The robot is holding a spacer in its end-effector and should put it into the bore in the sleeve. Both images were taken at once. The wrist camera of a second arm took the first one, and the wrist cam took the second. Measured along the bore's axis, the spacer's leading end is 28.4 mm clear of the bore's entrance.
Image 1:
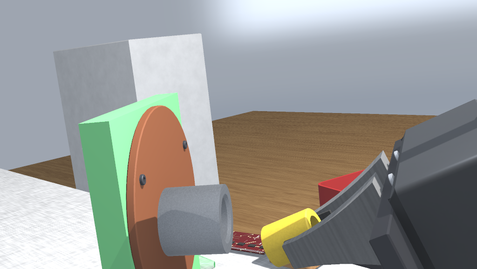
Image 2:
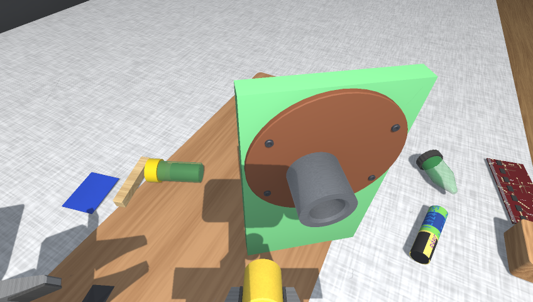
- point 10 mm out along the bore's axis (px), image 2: (334,226)
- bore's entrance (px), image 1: (226,218)
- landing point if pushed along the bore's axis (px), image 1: (208,249)
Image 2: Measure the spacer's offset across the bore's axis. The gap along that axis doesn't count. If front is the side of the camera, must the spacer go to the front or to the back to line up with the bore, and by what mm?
To the back, 12.2 mm.
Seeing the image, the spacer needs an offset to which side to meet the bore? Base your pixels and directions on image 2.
The right
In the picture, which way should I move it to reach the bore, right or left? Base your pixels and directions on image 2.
right
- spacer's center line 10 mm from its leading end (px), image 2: (262,290)
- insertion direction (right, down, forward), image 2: [-0.19, -0.72, 0.67]
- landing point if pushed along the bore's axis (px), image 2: (253,222)
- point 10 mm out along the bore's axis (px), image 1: (245,217)
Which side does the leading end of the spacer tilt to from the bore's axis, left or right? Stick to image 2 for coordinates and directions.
right
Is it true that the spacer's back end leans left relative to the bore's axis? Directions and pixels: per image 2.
yes
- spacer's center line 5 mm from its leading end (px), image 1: (282,242)
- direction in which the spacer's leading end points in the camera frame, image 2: [0.00, -0.40, 0.92]
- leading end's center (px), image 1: (272,246)
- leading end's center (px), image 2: (262,272)
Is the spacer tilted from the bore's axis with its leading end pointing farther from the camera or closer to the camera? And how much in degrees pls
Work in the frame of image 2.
24.9° farther
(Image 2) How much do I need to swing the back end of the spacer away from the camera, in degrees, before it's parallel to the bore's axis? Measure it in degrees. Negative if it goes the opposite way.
24.9
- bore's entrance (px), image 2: (328,211)
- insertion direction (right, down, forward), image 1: [-0.98, 0.08, 0.17]
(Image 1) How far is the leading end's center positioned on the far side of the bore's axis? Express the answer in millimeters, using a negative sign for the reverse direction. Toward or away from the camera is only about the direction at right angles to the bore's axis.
-42.6
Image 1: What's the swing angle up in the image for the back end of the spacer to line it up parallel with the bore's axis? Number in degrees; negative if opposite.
-17.5
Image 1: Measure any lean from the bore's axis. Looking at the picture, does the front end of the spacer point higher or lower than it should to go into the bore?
lower
